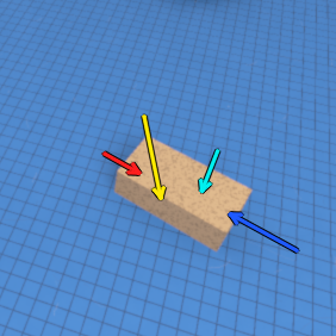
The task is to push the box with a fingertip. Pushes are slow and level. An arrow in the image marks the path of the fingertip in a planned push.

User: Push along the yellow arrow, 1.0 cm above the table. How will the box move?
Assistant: It slides, and turns counterclockwise by about 45° (seen from above).
